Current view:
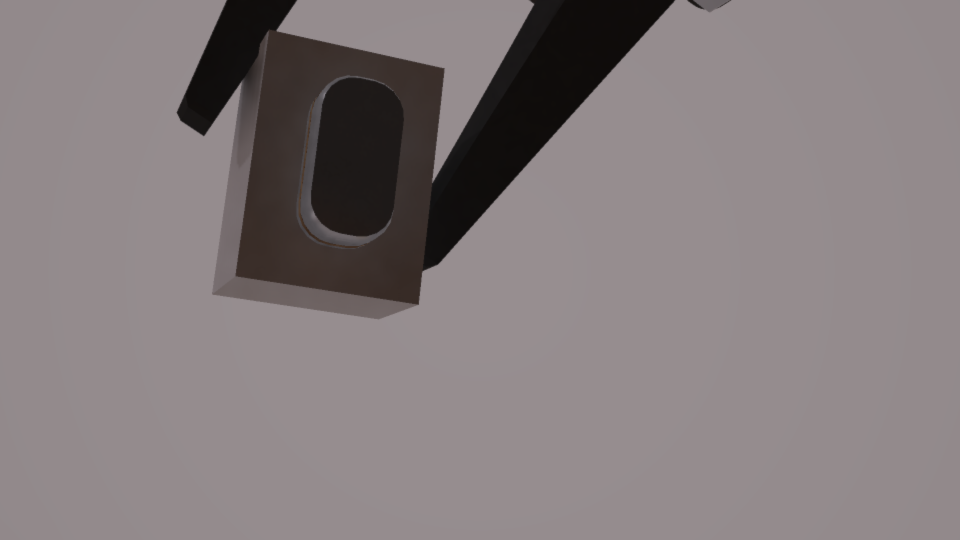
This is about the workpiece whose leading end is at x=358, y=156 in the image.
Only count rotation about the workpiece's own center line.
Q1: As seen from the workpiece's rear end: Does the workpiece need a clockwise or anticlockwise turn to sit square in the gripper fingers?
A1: anticlockwise
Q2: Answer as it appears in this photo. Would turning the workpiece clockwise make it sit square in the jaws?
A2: yes
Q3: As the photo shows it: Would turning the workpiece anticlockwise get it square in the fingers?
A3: no
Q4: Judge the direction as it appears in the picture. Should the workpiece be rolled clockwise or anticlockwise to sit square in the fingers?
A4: clockwise
